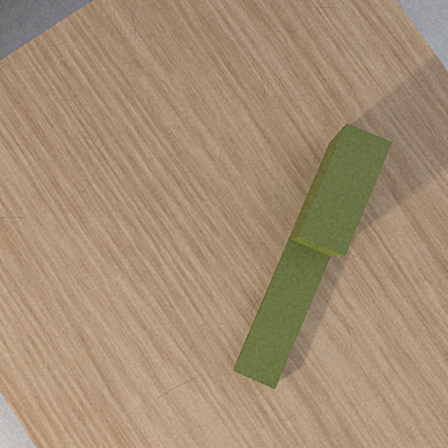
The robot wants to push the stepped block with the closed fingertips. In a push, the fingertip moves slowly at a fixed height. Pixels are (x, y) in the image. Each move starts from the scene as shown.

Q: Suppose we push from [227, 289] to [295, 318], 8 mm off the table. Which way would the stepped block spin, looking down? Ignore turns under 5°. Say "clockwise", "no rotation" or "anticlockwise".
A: anticlockwise

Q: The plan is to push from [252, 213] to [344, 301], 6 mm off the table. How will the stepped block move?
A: It slides, and turns counterclockwise by about 40° (seen from above).

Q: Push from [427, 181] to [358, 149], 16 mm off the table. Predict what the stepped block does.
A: It slides, and turns counterclockwise by about 30° (seen from above).

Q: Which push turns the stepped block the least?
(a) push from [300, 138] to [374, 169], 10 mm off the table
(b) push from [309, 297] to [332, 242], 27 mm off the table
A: (b)
